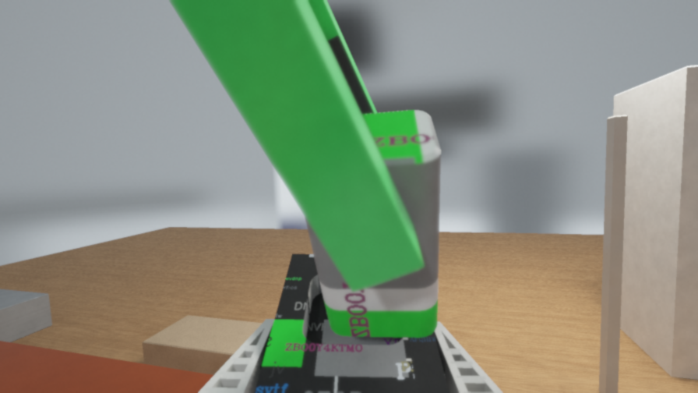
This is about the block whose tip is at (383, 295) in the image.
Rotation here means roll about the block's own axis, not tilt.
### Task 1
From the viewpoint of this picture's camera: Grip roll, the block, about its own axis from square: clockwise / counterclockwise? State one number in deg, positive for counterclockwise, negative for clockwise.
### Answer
-5

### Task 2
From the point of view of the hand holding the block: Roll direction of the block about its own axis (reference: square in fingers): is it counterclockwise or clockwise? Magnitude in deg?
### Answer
clockwise, 5°
